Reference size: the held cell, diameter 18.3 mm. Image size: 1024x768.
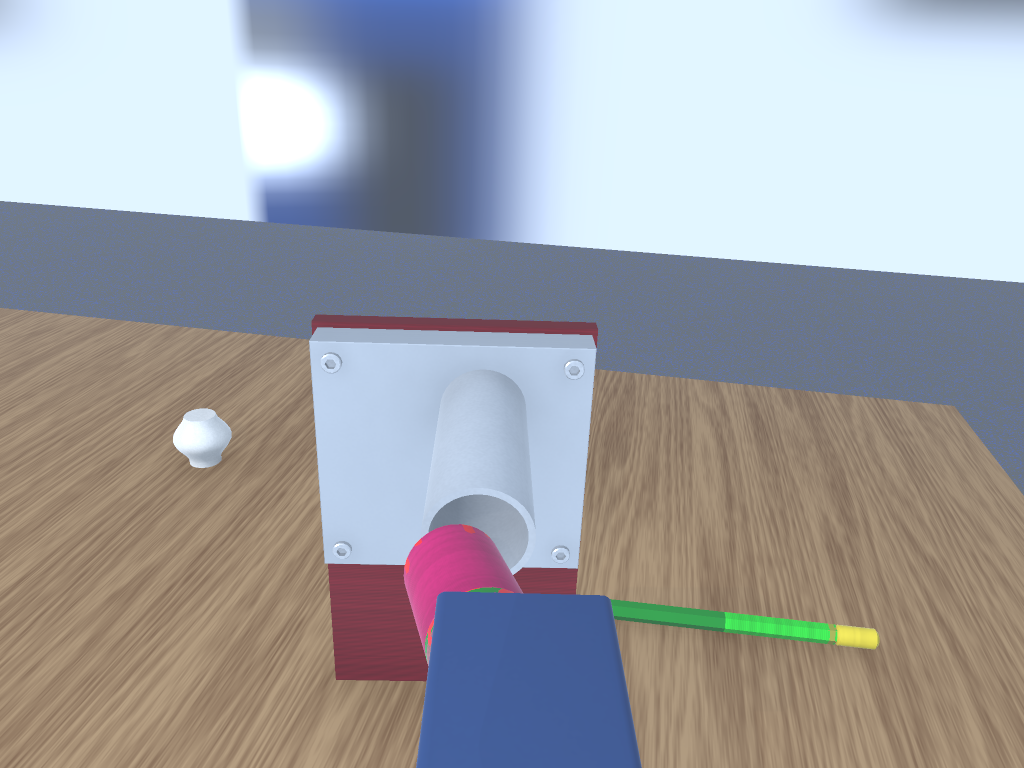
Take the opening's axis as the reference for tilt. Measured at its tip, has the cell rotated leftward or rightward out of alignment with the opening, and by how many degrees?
Leftward, 13°
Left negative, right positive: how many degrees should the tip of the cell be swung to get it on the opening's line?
13°
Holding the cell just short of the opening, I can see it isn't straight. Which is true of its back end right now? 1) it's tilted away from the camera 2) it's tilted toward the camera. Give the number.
2
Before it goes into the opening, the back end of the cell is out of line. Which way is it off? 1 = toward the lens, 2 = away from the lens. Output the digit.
1
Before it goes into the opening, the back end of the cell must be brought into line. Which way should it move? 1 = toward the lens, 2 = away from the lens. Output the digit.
2
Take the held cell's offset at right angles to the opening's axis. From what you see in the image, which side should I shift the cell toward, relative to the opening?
The right
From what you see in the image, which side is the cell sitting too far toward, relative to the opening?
The left
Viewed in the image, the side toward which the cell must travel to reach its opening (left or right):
Right
